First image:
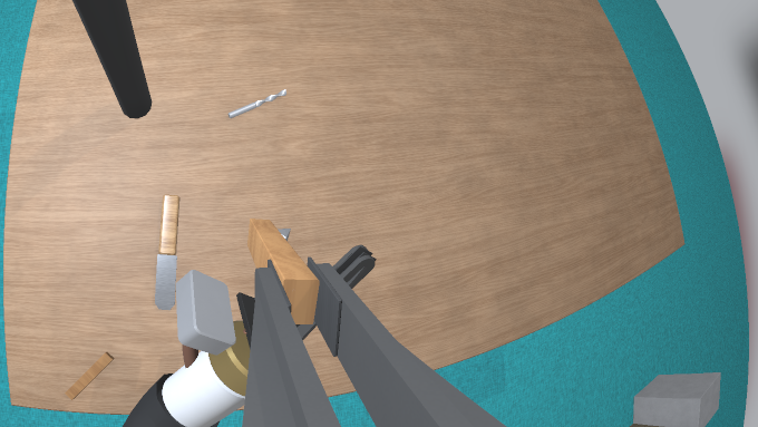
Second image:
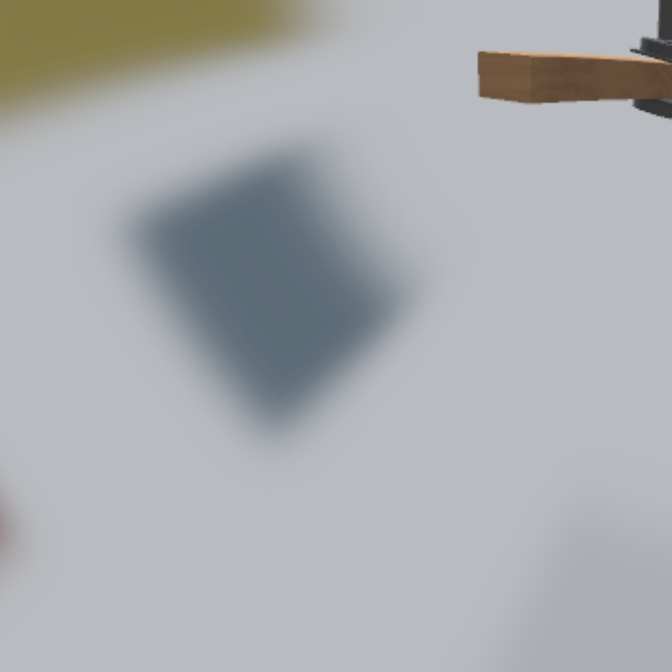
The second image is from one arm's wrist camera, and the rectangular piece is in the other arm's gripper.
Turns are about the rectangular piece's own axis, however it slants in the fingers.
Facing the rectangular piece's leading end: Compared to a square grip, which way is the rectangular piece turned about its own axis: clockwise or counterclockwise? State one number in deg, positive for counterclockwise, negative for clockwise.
7
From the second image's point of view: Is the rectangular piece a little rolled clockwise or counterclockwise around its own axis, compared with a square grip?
counterclockwise
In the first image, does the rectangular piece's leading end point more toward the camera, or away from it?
away
